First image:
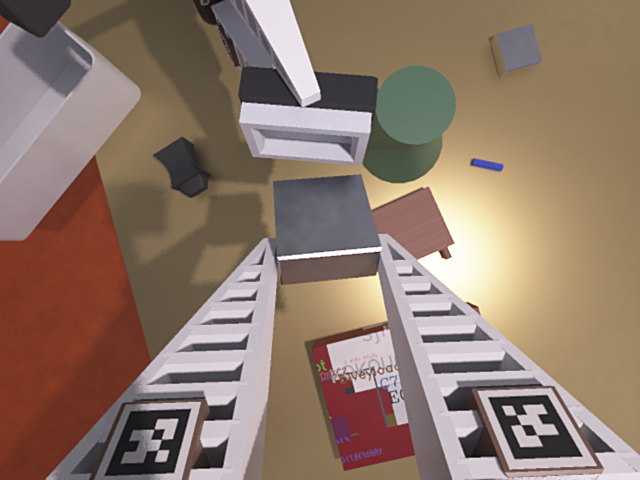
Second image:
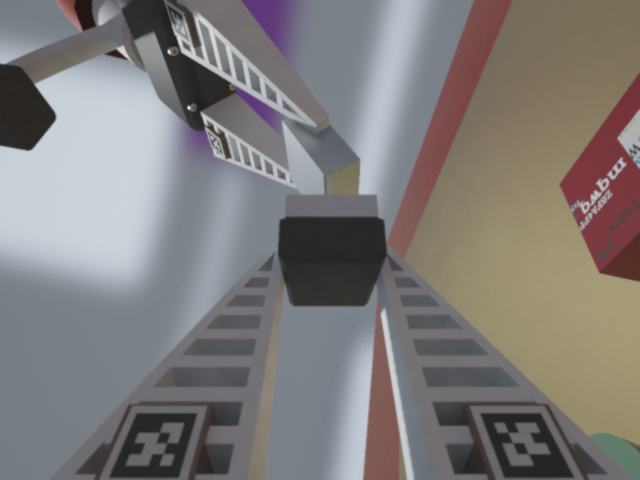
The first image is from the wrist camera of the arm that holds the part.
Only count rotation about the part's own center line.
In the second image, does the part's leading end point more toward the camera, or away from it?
toward

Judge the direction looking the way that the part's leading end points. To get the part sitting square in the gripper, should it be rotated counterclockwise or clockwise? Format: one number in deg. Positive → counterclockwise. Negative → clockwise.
1
